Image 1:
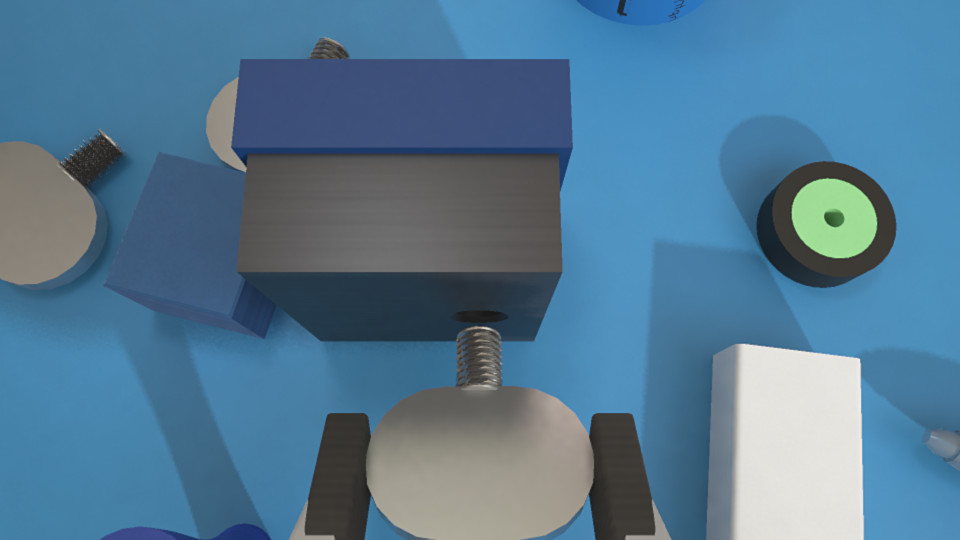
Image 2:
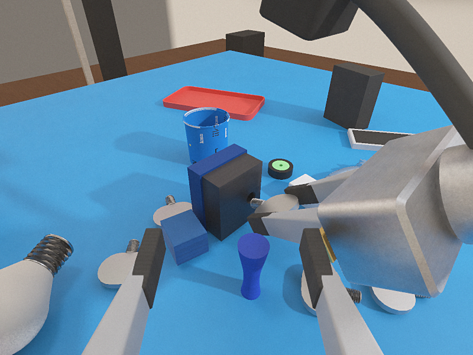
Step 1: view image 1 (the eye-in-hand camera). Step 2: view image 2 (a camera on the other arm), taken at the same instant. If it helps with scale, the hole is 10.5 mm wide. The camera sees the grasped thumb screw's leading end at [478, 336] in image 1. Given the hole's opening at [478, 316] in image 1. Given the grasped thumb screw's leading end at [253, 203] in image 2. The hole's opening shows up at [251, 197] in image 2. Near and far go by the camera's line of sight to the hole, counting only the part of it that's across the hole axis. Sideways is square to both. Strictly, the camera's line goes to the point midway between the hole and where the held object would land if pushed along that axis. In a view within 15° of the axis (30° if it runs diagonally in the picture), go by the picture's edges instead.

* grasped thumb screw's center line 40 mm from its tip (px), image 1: [480, 521]
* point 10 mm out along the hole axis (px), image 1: [478, 363]
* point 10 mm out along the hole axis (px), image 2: [259, 202]
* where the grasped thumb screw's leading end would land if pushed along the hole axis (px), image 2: [250, 201]
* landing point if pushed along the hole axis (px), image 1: [478, 321]
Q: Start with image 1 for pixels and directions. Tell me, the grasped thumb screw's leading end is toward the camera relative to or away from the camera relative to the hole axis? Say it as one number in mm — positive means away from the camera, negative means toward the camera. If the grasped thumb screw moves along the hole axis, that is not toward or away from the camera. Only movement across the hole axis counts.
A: 4.5
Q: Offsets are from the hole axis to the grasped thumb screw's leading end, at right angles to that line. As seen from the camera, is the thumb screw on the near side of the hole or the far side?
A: far
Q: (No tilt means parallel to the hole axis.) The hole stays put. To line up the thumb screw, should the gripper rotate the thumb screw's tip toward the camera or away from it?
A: Rotate the tip 21° toward the camera.
